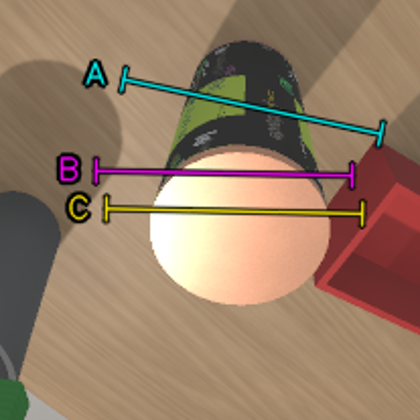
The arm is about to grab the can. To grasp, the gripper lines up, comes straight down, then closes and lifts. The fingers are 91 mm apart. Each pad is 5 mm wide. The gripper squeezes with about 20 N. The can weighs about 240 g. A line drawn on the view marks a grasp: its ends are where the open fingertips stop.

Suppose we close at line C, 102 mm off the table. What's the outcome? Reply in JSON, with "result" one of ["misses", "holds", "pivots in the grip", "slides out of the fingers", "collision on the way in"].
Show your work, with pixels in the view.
Open fingertips: (106, 208) and (362, 213)
Way in: clear.
The fingers overlap it by 32 mm from their tips.
Width at the pads: 49 mm
Once gripped, the pads press on it about 20° from head-on.
Weight: about 240 g
Center of mass: (243, 143), 11 mm horizontally from the middle of where it's gripped
The pads can hold that.
Answer: {"result": "holds"}
